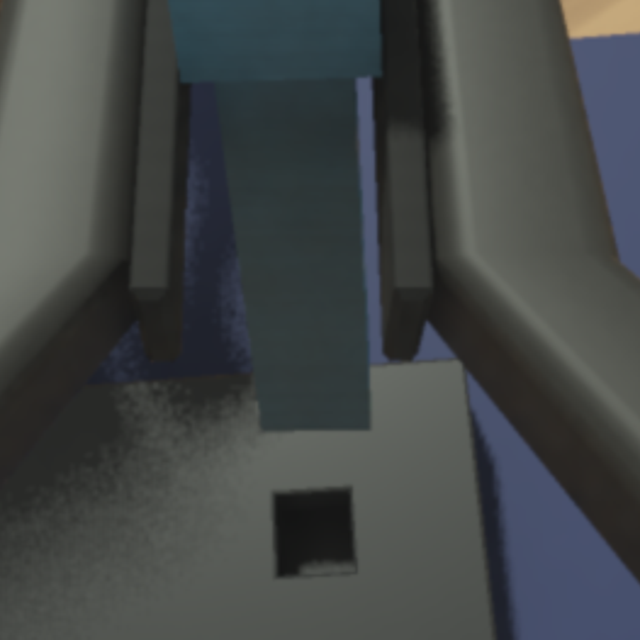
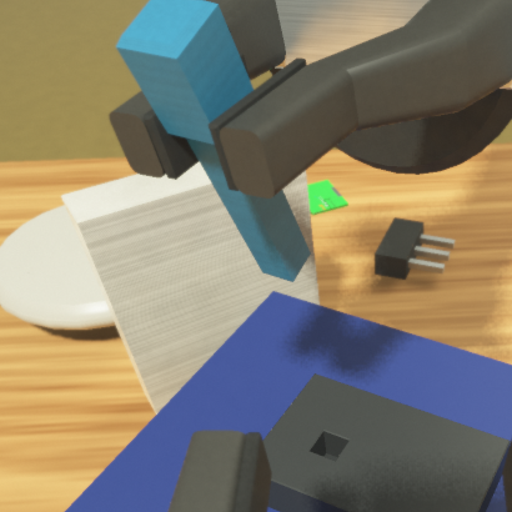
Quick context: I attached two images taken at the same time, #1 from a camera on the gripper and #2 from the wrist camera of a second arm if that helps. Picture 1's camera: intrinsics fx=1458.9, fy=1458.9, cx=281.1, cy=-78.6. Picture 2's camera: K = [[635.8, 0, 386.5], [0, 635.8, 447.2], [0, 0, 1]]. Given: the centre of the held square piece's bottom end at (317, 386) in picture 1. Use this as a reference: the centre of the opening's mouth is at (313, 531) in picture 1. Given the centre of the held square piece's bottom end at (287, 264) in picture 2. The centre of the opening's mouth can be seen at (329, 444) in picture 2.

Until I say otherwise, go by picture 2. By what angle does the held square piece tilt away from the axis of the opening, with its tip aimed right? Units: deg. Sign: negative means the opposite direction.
13
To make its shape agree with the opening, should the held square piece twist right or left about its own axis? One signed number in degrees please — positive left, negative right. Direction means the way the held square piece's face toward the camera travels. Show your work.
Across its tip, its midline runs from (279, 277) to (295, 252)
Matched to the opening, that would run from (280, 277) to (294, 252)
So it's rolled about 2° left
Final answer: -2
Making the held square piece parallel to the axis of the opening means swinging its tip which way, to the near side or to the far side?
Near side
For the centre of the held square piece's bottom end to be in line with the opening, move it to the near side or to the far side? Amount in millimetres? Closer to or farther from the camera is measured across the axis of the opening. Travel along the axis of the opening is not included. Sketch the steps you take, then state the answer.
Tip at (287, 264), opening at (329, 444)
Gap along the axis ≈ 55.9 mm
Pushed straight in, it lands at (312, 440)
Its miss has a component of 6.8 px to the far side
Scale that way ≈ 2.83 px/mm
Offset = 6.8 / 2.83 = 2.4 mm
Final answer: Near side, 2.4 mm
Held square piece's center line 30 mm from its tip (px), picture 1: (289, 85)
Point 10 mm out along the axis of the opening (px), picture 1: (305, 514)
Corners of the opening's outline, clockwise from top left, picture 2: (323, 430), (348, 439), (335, 460), (309, 450)
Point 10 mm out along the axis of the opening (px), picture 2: (326, 420)
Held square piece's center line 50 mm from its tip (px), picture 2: (165, 22)
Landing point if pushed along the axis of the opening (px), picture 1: (361, 523)
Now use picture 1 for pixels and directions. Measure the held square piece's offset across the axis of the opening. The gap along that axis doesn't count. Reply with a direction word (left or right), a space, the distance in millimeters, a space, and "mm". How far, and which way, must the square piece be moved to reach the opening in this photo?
left 4.9 mm
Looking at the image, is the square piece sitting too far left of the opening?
No
